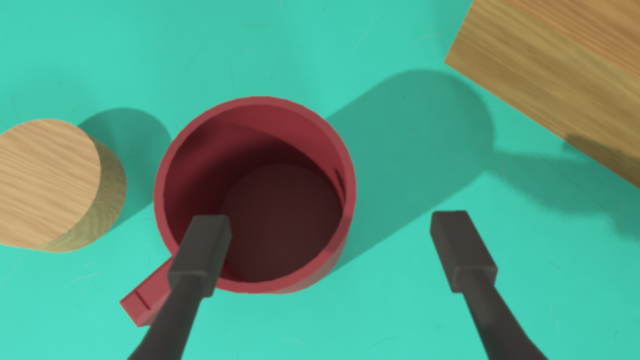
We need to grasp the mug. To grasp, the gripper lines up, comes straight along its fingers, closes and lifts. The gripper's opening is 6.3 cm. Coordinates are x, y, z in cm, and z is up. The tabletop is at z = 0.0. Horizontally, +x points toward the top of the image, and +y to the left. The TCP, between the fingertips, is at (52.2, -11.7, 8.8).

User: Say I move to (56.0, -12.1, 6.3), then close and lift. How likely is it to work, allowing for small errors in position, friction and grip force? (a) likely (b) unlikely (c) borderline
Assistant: a

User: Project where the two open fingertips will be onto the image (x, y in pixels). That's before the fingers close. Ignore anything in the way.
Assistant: (260, 142) and (418, 138)
